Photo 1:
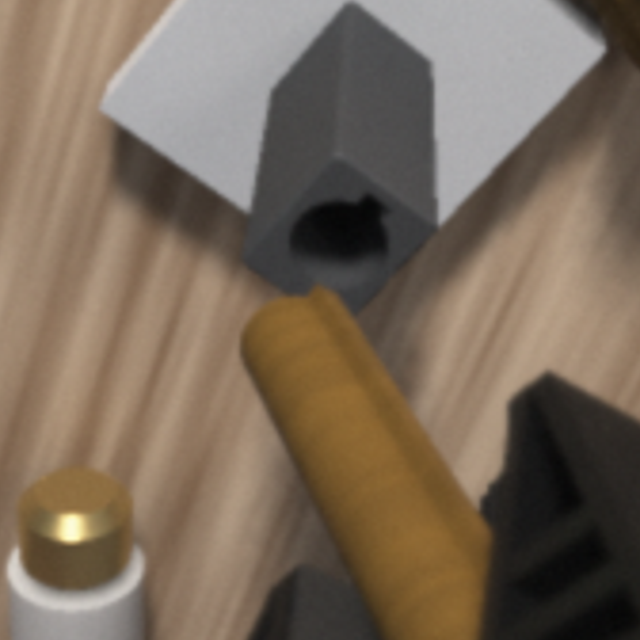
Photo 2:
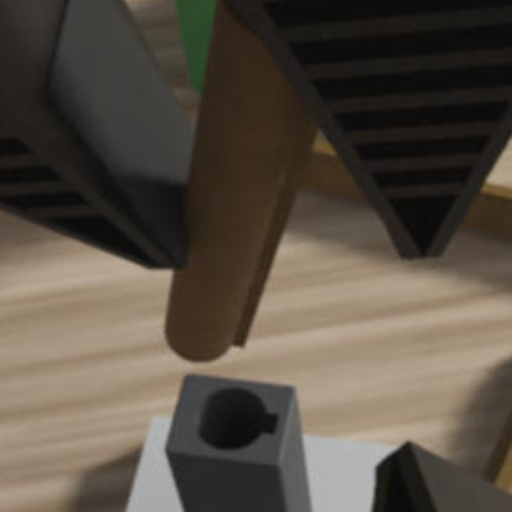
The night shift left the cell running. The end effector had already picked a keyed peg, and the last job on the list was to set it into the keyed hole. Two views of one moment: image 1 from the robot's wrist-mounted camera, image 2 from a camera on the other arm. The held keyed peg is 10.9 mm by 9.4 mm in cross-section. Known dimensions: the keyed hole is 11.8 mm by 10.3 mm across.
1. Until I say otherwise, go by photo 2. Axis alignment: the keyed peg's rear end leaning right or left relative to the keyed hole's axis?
Right
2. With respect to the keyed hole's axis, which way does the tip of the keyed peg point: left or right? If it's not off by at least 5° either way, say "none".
Left
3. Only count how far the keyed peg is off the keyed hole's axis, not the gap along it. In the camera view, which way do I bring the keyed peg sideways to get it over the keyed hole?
To the right
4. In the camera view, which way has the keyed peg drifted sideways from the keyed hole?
To the left
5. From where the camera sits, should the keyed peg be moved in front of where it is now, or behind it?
in front
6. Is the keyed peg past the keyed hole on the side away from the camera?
Yes
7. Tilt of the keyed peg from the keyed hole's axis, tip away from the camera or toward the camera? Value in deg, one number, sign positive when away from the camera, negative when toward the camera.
17
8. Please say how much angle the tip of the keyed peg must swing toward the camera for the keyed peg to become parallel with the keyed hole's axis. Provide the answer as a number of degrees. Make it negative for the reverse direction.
17
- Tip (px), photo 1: [288, 341]
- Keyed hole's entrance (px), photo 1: [339, 244]
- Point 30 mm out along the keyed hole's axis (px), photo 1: [326, 412]
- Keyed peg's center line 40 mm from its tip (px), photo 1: [430, 592]
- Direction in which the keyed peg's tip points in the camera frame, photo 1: [-0.35, -0.46, 0.82]
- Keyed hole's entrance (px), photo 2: [231, 418]
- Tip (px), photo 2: [199, 329]
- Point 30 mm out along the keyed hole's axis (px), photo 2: [205, 297]
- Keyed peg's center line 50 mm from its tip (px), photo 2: [237, 169]
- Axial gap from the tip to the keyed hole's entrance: 17.9 mm
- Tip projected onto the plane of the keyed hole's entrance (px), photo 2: [215, 398]
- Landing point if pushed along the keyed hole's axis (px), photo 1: [299, 247]
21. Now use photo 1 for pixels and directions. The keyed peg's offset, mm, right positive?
-4.0 mm
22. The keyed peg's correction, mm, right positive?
4.0 mm
